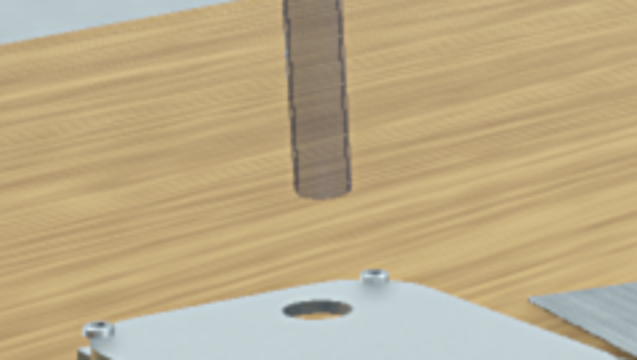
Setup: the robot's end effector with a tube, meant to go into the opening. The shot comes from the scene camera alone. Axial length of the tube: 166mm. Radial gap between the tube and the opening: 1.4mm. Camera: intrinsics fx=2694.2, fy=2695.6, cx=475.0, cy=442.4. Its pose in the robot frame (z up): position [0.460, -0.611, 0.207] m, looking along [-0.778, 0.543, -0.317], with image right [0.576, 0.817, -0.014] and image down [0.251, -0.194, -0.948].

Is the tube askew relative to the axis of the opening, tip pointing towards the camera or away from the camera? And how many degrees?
away, 6 degrees
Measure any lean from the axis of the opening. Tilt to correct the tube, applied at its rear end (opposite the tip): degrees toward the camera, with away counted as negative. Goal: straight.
-6°
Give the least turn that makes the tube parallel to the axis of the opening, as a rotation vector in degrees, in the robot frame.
[-4, -5, 0]
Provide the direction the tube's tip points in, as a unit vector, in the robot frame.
[-0.08, 0.08, -0.99]
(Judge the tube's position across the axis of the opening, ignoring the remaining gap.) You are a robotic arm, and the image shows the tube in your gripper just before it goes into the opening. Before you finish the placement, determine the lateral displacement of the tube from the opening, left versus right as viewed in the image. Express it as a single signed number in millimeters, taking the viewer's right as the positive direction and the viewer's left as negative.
+2 mm
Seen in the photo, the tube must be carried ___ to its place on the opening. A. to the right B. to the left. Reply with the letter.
B
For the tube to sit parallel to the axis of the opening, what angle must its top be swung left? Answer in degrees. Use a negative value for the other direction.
-1
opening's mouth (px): [317, 309]
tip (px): [323, 189]
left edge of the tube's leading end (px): [294, 191]
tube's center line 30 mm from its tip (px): [313, 27]
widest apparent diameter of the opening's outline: 72 px
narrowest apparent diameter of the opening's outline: 19 px
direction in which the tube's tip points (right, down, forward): [0.03, 0.91, 0.42]
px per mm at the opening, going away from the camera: 1.5
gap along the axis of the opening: 23 mm
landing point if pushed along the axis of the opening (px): [327, 312]
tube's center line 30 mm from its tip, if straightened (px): [317, 22]
